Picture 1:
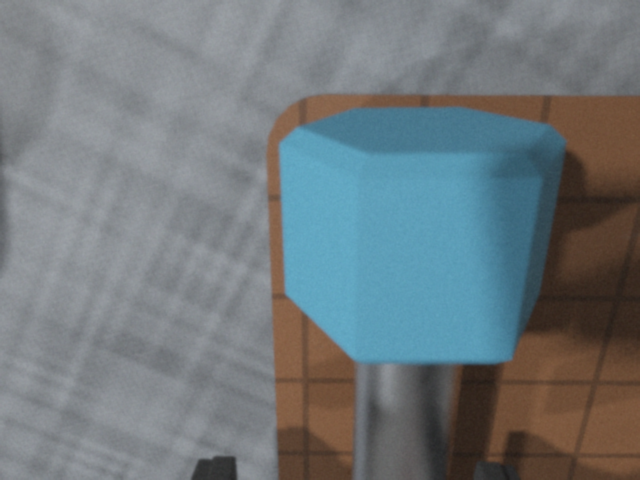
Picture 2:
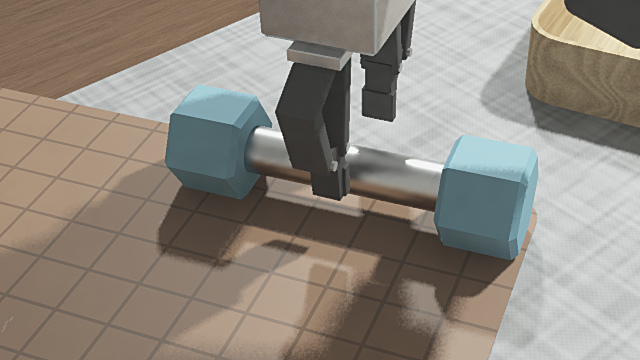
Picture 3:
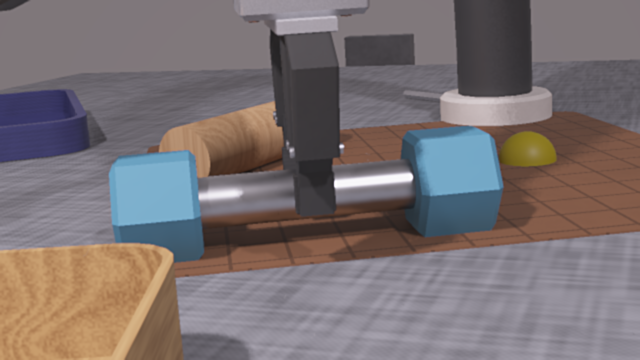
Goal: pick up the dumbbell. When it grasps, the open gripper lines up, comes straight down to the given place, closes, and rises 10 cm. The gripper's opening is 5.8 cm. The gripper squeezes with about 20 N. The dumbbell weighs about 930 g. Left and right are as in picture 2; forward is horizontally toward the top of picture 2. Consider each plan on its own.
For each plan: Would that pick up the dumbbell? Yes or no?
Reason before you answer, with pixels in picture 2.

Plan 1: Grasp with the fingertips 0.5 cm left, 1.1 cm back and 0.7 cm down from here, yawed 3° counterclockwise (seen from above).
Open fingertips: (326, 212) and (365, 142)
Their height above the table: 1.9 cm
Way in: clear.
The fingers overlap it by 1.6 cm from their tips.
Width at the pads: 2.3 cm
Once gripped, the pads press on it head-on.
Weight: about 930 g
Center of mass: (347, 168), 0.1 cm horizontally from the middle of where it's gripped
The pads can hold that.
Answer: Yes

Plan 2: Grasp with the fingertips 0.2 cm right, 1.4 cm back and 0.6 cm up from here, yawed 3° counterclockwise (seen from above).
Open fingertips: (340, 194) and (379, 124)
Their height above the table: 3.1 cm
Way in: clear.
The fingers overlap it by 0.4 cm from their tips.
They meet a corner or a slope.
That's too steep for friction to hold.
Answer: No

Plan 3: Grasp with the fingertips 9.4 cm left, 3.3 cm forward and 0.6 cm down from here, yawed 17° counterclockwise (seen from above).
Open fingertips: (162, 162) and (186, 97)
Their height above the table: 2.0 cm
Way in: a finger hits the dumbbell at (173, 132).
Answer: No

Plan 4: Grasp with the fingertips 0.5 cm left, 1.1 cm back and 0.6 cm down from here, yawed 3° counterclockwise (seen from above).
Open fingertips: (326, 211) and (366, 141)
Their height above the table: 1.9 cm
Way in: clear.
The fingers overlap it by 1.6 cm from their tips.
Width at the pads: 2.3 cm
Once gripped, the pads press on it head-on.
Weight: about 930 g
Center of mass: (347, 168), 0.1 cm horizontally from the middle of where it's gripped
The pads can hold that.
Answer: Yes
